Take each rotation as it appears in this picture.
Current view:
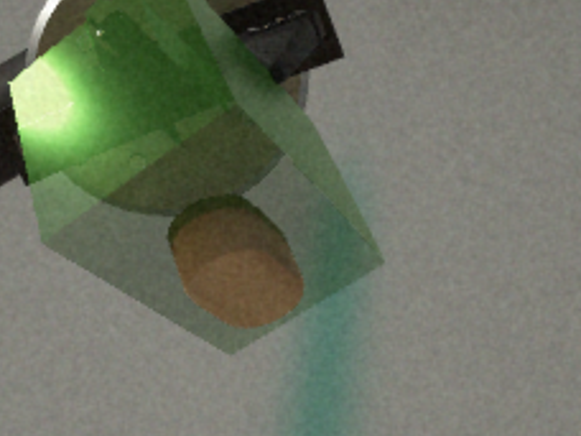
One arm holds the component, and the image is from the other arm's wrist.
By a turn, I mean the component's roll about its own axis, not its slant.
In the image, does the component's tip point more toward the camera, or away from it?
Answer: toward

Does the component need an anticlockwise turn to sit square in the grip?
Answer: no
